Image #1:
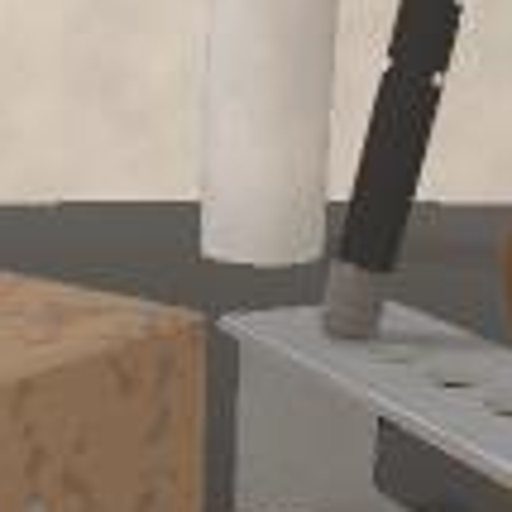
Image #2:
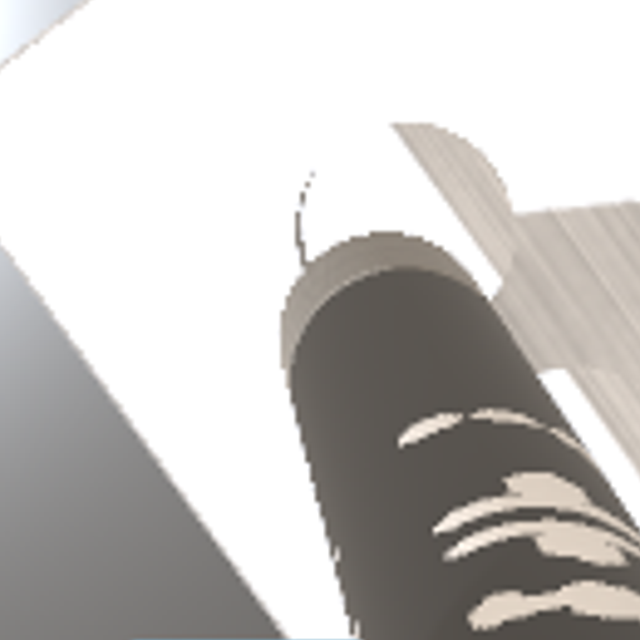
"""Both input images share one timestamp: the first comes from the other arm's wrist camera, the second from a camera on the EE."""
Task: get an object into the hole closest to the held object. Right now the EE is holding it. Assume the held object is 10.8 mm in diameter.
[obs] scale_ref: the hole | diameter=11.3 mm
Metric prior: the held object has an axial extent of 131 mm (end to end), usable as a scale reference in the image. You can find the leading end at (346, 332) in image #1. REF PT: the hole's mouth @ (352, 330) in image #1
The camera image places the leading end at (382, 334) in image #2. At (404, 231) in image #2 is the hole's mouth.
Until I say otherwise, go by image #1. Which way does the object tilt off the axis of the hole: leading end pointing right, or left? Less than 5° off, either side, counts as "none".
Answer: Left

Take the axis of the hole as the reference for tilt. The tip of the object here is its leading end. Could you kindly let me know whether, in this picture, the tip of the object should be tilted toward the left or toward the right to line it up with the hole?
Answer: The tip should be tilted toward the right.

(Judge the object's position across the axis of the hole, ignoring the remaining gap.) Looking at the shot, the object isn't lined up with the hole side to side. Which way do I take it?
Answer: Right

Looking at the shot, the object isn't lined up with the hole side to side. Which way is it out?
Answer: Left

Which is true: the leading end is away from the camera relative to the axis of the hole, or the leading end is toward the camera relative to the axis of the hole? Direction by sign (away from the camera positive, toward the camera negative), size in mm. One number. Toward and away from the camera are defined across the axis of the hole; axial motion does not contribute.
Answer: -5.1

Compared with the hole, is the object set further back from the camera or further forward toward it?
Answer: Further forward
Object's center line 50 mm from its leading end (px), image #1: (417, 59)
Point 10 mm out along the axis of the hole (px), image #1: (355, 277)
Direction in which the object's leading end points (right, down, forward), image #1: [-0.22, 0.91, 0.36]
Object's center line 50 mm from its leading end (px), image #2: (488, 572)
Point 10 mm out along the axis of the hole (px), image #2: (380, 261)
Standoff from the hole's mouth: 1.0 mm
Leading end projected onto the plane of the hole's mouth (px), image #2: (384, 330)
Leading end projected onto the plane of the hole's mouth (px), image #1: (346, 337)
